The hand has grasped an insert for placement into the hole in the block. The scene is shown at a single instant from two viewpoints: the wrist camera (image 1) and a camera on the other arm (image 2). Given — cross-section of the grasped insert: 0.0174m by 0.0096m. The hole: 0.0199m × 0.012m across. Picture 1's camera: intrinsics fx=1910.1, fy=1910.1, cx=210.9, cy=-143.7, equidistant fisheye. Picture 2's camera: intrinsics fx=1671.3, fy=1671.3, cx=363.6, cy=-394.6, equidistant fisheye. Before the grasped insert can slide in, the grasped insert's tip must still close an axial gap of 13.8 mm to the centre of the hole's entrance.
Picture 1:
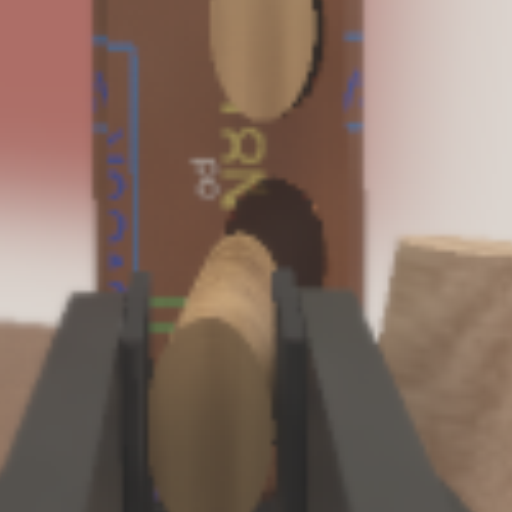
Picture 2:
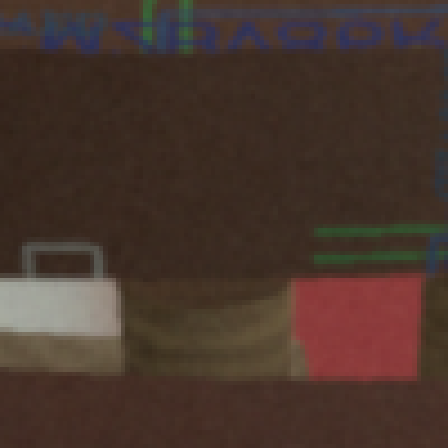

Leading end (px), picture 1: [239, 313]
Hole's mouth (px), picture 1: [274, 265]
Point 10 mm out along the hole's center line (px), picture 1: [272, 276]
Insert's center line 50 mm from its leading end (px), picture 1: [217, 398]
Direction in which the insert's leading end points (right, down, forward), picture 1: [0.05, 0.10, 0.99]
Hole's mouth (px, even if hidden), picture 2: [238, 146]
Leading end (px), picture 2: [204, 276]
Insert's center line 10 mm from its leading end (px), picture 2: [207, 345]
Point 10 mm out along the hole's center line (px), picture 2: [240, 224]
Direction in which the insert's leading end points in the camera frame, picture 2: [0.03, -0.94, -0.34]
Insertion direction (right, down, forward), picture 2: [0.03, -0.94, -0.34]
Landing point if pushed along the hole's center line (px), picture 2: [201, 169]
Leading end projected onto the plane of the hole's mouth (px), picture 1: [244, 296]

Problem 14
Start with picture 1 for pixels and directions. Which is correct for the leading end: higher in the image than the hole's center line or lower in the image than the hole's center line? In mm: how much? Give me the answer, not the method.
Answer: Lower, 3.6 mm

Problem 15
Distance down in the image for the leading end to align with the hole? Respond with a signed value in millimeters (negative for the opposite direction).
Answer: -3.6

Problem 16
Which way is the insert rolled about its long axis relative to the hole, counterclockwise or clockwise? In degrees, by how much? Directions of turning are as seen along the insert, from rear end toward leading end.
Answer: 0.0 deg
